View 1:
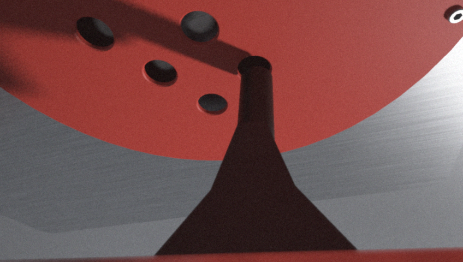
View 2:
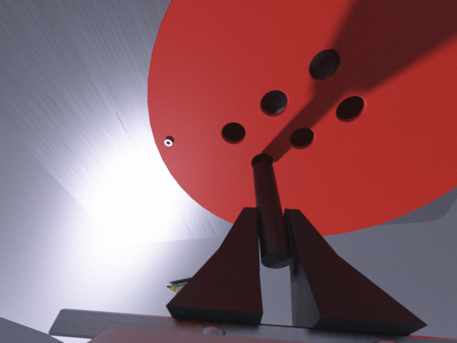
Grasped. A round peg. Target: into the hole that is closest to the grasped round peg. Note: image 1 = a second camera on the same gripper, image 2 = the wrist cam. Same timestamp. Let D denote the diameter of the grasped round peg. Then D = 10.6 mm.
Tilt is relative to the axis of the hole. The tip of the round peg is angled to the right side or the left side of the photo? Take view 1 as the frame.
It is angled to the right side.

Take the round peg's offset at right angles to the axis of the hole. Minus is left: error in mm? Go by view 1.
0.7 mm

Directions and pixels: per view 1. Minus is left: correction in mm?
-0.7 mm

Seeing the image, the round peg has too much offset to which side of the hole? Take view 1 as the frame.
The right
